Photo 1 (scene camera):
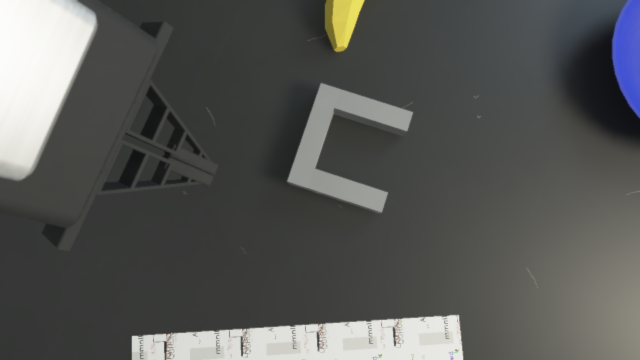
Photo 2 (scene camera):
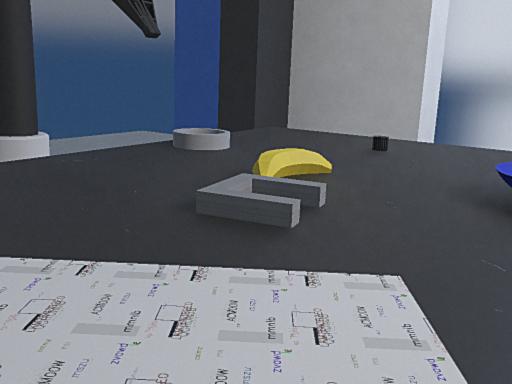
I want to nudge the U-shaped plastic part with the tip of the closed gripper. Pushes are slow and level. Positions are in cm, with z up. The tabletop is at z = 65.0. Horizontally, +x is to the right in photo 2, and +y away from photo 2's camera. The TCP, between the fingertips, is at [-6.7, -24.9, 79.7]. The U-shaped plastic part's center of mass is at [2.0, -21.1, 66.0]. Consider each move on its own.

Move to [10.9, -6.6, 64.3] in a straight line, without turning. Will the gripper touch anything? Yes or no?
Yes

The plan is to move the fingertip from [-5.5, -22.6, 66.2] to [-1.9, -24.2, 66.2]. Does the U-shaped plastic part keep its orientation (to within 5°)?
No.

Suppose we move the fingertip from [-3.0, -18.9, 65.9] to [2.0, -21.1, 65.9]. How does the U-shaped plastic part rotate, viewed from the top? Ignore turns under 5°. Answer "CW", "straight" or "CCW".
straight

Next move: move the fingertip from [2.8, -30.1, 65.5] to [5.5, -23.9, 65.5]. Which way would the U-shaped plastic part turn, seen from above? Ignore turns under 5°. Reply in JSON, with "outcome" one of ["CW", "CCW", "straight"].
{"outcome": "CCW"}

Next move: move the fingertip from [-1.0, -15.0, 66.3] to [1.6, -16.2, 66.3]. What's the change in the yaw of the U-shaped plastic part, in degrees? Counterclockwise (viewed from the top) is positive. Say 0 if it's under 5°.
-10

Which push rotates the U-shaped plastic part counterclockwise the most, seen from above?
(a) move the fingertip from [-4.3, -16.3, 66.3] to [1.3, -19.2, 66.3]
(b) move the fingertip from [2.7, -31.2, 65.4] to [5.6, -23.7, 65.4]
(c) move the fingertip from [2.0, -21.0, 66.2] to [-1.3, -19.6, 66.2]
(b)

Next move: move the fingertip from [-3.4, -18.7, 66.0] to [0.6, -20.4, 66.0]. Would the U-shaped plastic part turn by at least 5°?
No
